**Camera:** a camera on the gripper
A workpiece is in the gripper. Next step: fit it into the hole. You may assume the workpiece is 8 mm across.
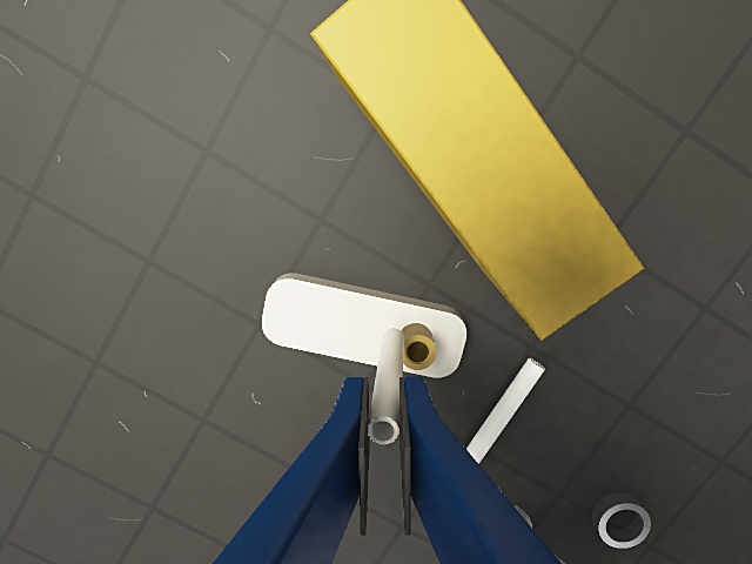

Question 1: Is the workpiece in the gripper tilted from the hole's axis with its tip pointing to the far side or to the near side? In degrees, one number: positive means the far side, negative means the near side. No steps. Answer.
-2
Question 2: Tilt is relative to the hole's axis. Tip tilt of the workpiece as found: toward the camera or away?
As found, the tip is tilted 2° toward the camera.
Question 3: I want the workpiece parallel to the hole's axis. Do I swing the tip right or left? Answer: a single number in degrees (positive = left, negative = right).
4
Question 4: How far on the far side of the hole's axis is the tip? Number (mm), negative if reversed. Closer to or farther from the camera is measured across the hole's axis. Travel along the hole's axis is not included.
-9.7
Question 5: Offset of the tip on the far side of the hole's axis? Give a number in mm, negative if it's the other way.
-9.7
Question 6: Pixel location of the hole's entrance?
x=417, y=352
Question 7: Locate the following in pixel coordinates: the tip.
x=393, y=338
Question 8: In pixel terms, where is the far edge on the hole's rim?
x=419, y=362
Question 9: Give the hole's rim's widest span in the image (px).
22
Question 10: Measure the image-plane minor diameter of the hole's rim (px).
20
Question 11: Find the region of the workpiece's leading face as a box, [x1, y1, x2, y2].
[382, 328, 404, 348]
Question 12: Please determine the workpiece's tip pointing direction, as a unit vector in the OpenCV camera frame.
[0.07, -0.27, 0.96]
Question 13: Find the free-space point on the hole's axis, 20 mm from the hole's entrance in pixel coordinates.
x=421, y=373
